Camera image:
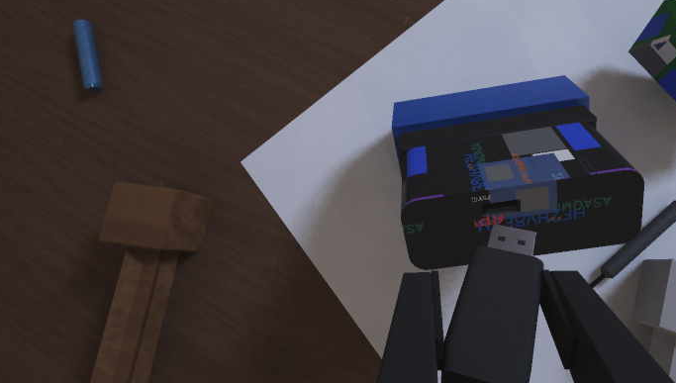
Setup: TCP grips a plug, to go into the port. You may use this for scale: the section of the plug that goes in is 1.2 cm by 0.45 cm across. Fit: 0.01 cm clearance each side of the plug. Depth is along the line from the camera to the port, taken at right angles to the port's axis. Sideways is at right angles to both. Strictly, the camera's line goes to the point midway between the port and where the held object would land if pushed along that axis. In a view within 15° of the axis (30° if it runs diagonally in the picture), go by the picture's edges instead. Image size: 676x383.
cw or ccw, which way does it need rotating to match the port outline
ccw
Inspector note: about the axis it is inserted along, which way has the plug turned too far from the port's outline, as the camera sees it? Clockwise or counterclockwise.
clockwise
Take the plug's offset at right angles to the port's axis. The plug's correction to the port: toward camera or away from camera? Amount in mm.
Away from camera, 3 mm.
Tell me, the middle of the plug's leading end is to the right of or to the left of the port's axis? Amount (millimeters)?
1 mm right
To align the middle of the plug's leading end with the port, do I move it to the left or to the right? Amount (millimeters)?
1 mm left
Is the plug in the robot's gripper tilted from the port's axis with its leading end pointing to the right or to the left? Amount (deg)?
20° right
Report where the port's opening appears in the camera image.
(501, 208)
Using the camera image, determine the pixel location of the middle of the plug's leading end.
(513, 233)
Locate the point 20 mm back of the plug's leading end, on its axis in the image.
(502, 286)
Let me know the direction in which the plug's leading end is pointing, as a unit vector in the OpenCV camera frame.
[0.33, -0.50, 0.81]
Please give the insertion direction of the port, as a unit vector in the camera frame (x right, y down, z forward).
[-0.01, -0.44, 0.90]
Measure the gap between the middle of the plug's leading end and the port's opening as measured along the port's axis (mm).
18
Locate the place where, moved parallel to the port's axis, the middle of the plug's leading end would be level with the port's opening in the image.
(501, 200)
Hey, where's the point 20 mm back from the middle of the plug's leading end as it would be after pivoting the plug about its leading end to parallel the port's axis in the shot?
(531, 283)
